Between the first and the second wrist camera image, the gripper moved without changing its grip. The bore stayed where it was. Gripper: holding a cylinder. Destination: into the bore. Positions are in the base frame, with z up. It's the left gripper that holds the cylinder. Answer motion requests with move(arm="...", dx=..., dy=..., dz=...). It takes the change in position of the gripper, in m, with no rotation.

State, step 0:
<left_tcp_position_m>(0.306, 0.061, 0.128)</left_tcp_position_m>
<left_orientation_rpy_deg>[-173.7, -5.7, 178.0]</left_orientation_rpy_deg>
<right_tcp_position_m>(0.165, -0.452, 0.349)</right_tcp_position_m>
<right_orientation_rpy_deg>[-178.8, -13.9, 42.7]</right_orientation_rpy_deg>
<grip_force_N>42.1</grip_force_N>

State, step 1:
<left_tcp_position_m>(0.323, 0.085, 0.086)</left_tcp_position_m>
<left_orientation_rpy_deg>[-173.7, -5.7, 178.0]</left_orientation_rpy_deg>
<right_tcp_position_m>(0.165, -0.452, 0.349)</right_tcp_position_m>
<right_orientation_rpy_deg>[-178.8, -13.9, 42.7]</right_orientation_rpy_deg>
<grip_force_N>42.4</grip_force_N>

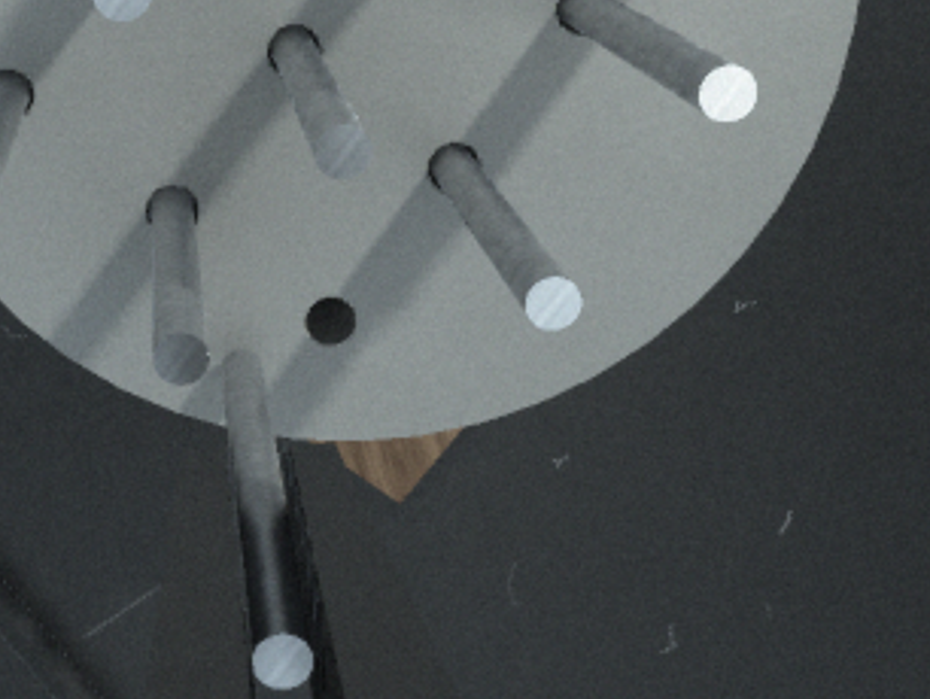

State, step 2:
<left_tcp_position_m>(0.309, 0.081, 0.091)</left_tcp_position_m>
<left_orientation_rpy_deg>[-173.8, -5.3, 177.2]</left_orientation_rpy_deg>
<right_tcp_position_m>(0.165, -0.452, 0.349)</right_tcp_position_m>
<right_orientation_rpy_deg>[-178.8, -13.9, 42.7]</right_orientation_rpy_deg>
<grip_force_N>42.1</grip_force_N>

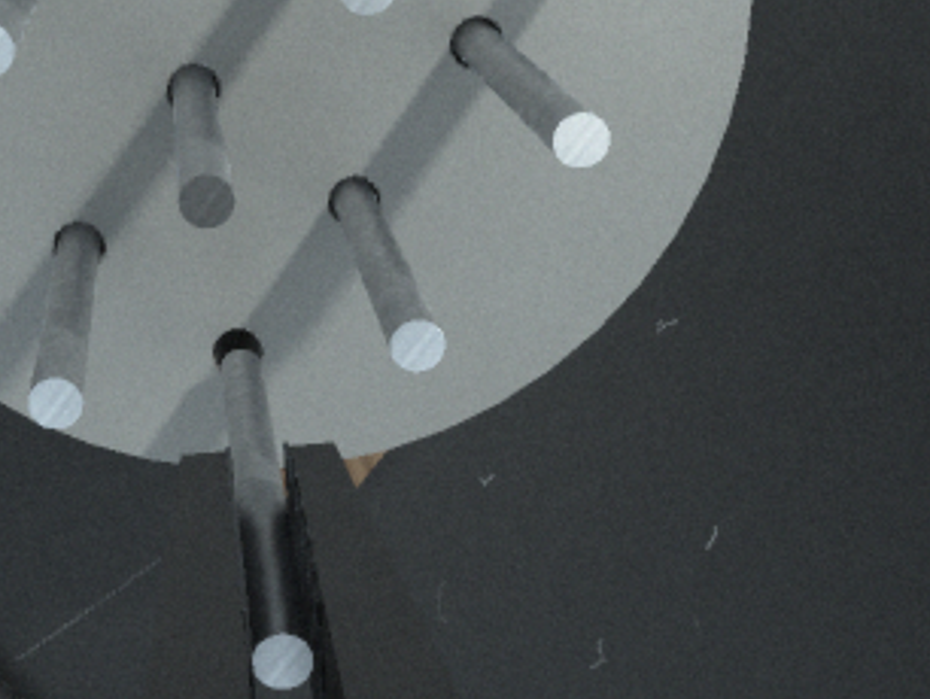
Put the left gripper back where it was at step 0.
move(arm="left", dx=-0.003, dy=-0.020, dz=0.037)
